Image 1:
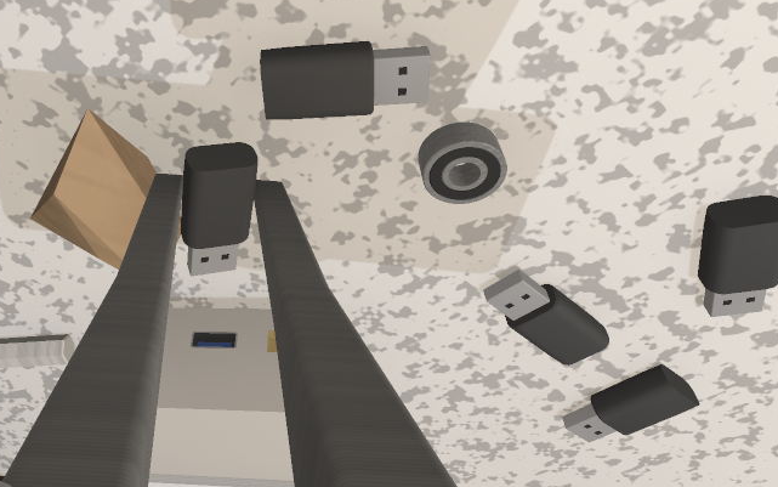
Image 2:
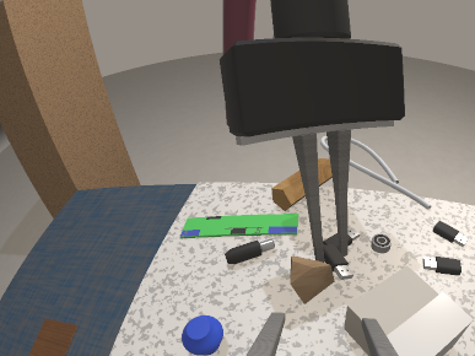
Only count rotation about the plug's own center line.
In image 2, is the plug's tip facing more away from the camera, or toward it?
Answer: toward

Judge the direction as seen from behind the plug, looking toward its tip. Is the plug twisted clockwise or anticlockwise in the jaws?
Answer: anticlockwise
